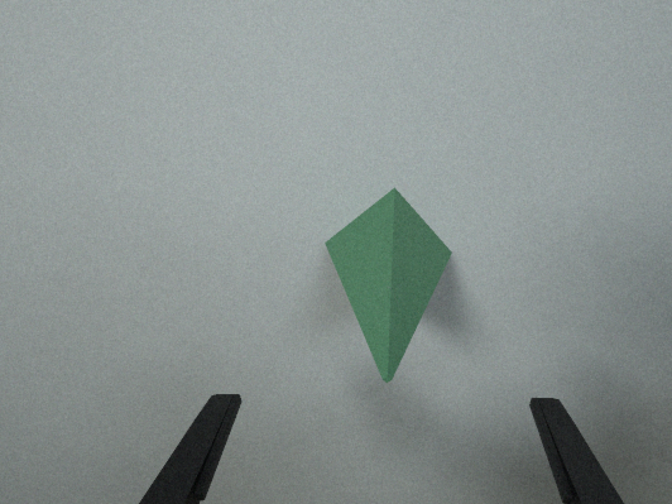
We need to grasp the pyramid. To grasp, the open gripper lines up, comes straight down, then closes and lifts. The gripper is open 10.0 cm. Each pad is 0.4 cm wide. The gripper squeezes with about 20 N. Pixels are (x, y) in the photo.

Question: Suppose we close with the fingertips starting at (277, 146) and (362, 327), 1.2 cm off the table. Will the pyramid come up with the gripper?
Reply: No.
